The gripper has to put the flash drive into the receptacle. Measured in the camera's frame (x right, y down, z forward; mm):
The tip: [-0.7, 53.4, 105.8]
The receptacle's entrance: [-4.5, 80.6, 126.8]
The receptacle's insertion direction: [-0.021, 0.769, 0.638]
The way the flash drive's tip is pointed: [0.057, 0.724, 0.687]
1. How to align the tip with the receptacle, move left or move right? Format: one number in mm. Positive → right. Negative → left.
-3
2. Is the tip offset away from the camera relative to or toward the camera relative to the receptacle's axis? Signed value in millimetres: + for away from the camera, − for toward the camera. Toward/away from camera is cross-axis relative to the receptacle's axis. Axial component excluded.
1
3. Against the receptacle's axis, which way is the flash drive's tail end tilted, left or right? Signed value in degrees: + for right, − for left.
-4
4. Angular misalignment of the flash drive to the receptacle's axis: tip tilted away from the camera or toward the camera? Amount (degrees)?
away, 4 degrees
